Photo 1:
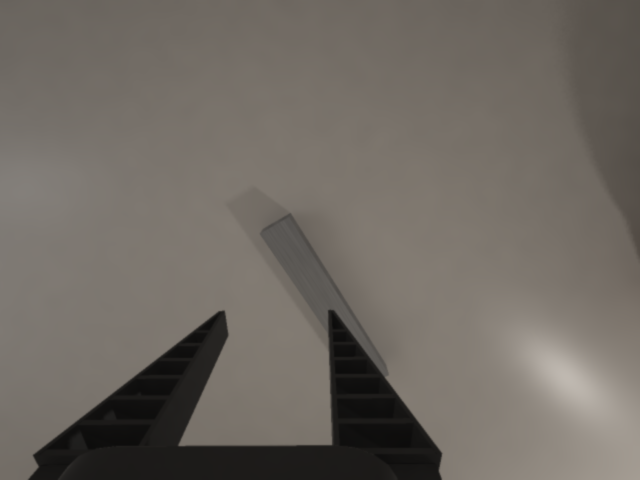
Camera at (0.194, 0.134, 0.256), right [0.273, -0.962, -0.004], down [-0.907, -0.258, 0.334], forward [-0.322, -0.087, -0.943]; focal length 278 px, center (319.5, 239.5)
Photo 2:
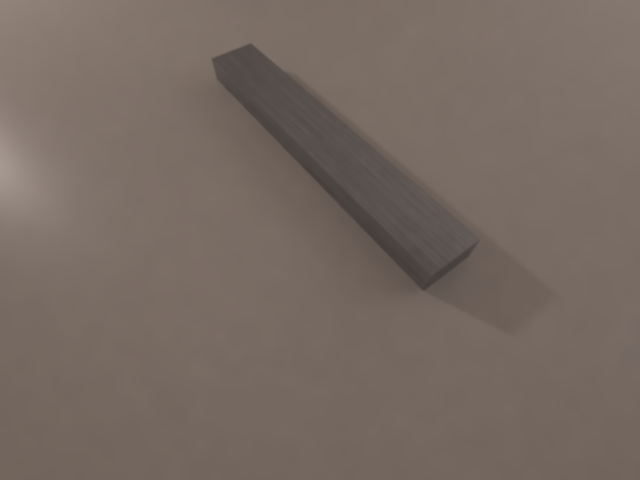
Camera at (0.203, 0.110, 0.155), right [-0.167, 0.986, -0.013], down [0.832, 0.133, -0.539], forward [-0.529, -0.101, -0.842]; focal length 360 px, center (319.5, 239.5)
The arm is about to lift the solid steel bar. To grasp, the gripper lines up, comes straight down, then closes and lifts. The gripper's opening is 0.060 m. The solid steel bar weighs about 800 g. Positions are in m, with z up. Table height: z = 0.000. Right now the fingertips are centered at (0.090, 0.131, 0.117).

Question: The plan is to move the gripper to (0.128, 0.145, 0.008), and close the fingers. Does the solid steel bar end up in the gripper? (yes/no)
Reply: no
